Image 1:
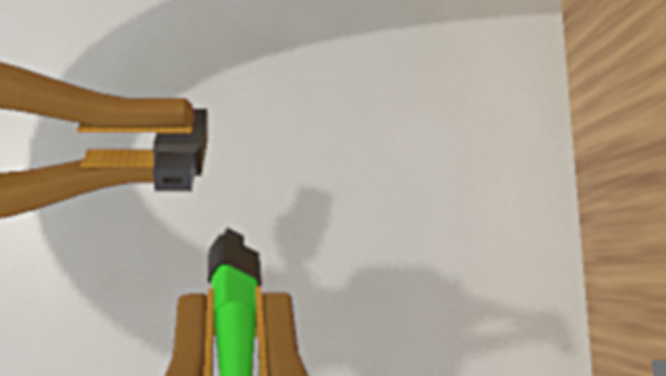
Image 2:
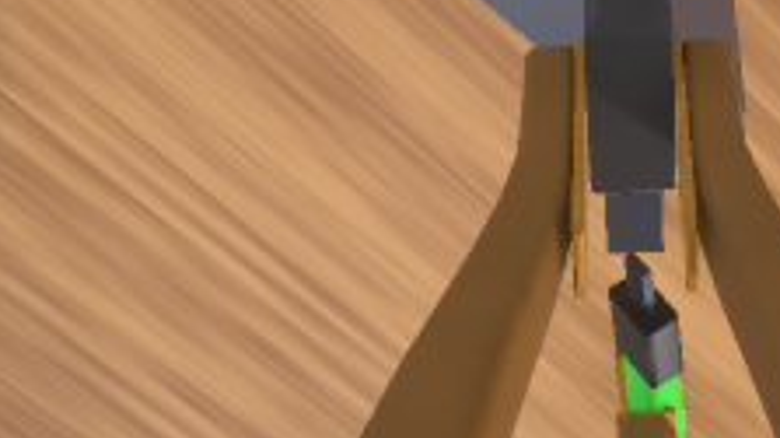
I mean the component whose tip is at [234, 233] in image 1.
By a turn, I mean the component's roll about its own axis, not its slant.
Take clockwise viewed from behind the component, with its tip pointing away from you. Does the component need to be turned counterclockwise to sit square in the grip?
yes
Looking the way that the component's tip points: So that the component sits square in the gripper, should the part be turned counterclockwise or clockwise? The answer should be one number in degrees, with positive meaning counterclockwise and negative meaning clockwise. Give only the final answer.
32.0
